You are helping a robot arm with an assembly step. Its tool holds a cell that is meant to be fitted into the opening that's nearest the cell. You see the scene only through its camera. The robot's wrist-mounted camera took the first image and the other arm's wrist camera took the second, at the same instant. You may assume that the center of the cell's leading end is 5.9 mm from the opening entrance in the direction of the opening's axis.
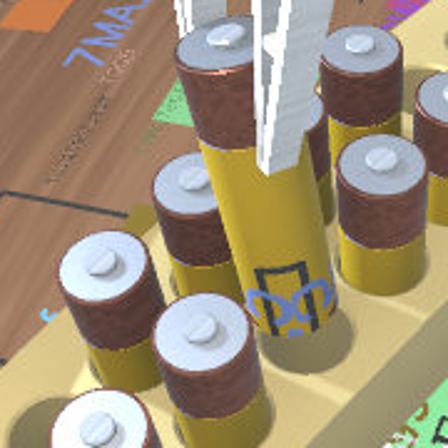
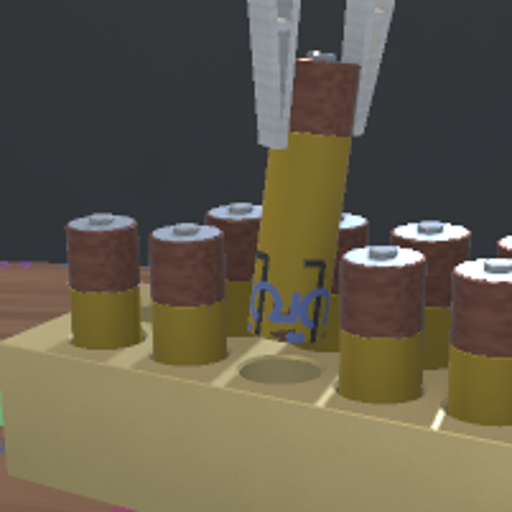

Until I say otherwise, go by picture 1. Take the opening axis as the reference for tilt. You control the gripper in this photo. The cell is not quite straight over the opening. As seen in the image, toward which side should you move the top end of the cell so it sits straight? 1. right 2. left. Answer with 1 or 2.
1
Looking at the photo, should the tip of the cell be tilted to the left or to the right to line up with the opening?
To the left.
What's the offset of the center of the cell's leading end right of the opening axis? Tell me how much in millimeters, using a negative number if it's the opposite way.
-1.5
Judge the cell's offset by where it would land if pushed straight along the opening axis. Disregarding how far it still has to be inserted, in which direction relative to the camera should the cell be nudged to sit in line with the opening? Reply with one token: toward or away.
toward
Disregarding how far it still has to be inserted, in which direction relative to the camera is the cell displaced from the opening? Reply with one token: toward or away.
away
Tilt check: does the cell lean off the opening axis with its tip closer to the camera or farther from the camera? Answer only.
closer
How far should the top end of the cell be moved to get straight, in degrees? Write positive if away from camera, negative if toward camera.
-9°
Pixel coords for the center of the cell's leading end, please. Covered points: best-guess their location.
(293, 305)
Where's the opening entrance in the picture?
(306, 332)
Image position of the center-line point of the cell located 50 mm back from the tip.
(228, 41)
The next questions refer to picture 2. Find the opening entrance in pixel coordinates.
(280, 368)
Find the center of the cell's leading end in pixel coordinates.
(285, 335)
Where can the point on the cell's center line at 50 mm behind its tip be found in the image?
(320, 60)
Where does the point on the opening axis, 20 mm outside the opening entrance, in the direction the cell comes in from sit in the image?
(279, 264)
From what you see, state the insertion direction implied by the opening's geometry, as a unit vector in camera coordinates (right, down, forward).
[0.05, 0.95, 0.32]
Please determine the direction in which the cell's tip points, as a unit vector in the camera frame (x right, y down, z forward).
[-0.09, 0.97, 0.22]
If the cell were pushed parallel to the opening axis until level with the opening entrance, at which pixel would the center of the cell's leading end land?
(285, 365)
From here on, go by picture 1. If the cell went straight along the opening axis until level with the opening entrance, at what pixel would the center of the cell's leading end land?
(296, 326)
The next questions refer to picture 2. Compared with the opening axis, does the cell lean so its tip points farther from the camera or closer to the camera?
closer
